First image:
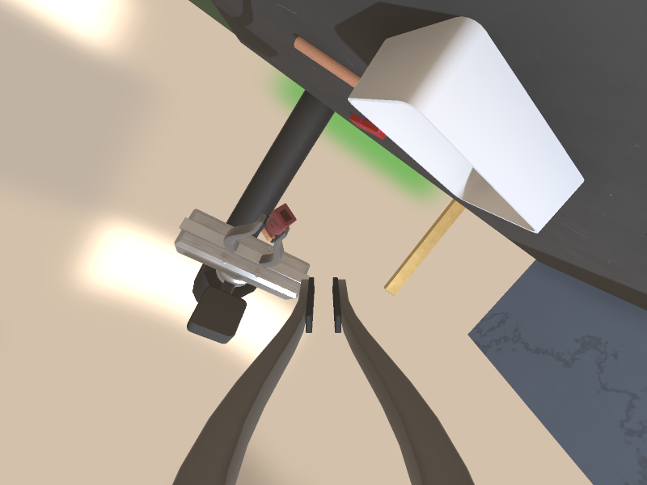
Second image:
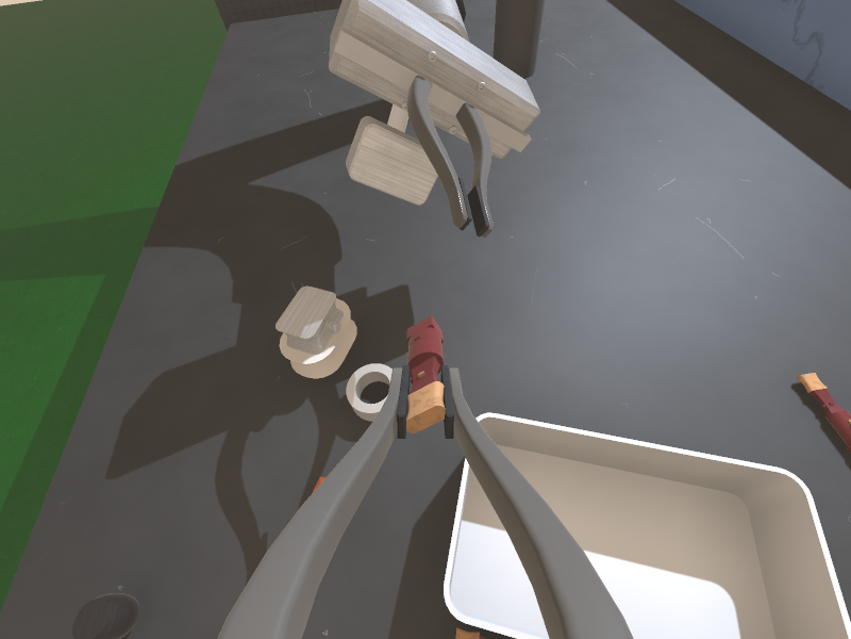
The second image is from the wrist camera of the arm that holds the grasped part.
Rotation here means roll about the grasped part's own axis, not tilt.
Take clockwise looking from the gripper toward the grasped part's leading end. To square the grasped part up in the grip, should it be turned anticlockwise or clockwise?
Clockwise
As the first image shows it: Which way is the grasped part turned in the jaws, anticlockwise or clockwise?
Clockwise
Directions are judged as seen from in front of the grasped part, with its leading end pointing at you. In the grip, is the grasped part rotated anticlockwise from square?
No
